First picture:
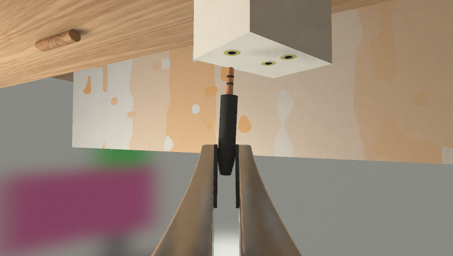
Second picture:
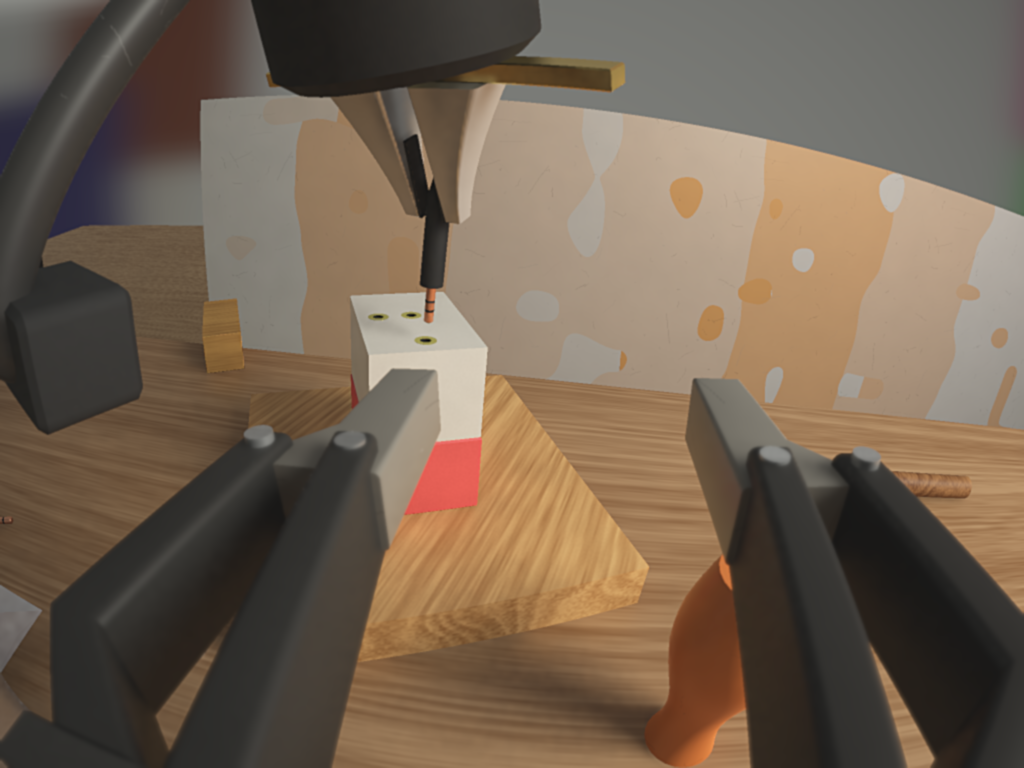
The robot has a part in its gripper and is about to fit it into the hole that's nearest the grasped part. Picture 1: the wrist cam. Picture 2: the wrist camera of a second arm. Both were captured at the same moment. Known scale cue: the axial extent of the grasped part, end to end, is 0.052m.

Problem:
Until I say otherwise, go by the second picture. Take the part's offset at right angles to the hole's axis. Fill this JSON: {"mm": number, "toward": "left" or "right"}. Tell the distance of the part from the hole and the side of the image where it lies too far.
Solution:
{"mm": 0.7, "toward": "right"}
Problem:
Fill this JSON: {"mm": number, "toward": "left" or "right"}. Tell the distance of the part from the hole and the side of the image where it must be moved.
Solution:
{"mm": 0.7, "toward": "left"}
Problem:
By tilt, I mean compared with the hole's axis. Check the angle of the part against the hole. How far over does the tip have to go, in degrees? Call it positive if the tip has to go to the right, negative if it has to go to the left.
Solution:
+2°
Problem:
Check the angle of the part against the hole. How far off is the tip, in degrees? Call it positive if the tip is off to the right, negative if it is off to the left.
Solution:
-2°
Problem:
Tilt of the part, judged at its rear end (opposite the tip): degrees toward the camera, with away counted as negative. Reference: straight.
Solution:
2°
